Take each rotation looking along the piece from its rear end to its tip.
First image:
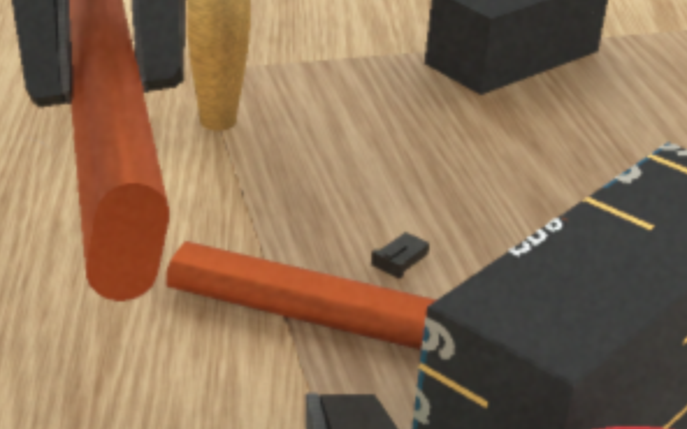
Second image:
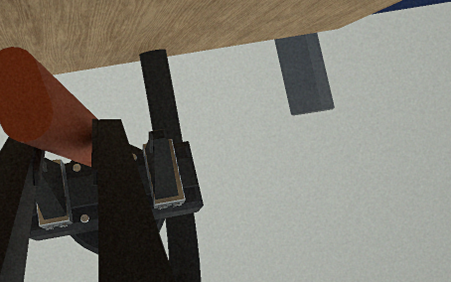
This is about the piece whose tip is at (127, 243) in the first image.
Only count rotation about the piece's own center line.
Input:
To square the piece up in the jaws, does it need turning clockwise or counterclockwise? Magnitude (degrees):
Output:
21° clockwise
